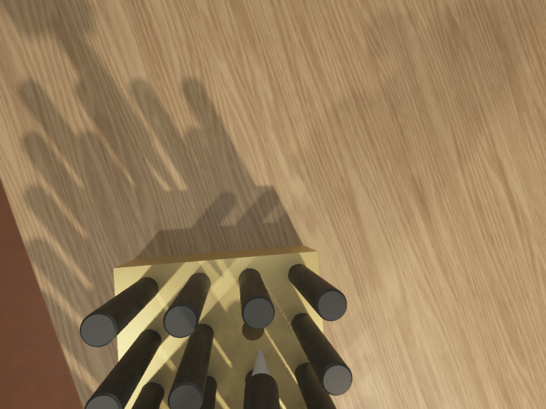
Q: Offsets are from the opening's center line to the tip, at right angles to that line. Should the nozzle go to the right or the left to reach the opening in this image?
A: The left
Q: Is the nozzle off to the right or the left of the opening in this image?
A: The right
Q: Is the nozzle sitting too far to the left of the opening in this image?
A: No
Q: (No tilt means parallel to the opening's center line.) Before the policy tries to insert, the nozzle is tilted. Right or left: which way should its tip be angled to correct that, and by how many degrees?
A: Left, 4.0 degrees
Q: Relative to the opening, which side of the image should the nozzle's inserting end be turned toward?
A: Left
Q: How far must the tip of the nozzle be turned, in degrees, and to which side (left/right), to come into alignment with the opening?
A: 4.0 degrees, left
